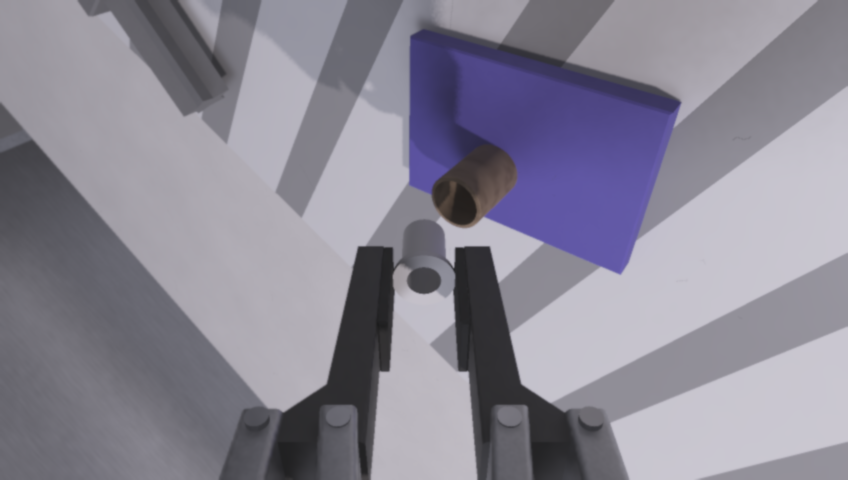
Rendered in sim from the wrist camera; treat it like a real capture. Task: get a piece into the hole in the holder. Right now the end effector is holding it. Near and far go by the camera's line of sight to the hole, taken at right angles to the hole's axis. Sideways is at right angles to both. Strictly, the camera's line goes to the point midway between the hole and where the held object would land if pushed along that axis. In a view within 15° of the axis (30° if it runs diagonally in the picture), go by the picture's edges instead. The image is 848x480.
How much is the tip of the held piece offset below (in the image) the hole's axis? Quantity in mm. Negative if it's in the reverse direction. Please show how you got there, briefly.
Tip at (424, 236), hole at (455, 203)
Gap along the axis ≈ 16.9 mm
Pushed straight in, it lands at (454, 209)
Its miss has a component of 4.0 px down in the image
Scale that way ≈ 3.2 px/mm
Offset = 4.0 / 3.2 = 1.2 mm
Answer: +1.2
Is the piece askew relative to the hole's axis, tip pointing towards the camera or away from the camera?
Away
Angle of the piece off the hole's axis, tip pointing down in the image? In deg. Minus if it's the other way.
-25
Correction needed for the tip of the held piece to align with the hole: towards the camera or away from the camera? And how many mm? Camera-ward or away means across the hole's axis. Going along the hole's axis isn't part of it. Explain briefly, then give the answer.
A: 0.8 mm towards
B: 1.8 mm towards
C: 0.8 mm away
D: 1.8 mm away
Tip at (424, 236), hole at (455, 203)
Gap along the axis ≈ 16.9 mm
Pushed straight in, it lands at (454, 209)
Its miss has a component of 3.9 px away from the camera
Scale that way ≈ 2.22 px/mm
Offset = 3.9 / 2.22 = 1.8 mm
Answer: B
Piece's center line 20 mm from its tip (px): (424, 279)
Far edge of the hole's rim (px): (442, 215)
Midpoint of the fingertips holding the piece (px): (424, 270)
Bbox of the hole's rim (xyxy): [434, 180, 476, 225]
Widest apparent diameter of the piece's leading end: 42 px
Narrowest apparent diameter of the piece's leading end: 35 px
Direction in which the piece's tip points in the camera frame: [0.00, -0.57, 0.82]
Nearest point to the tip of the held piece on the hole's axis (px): (424, 231)
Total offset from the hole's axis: 2.1 mm
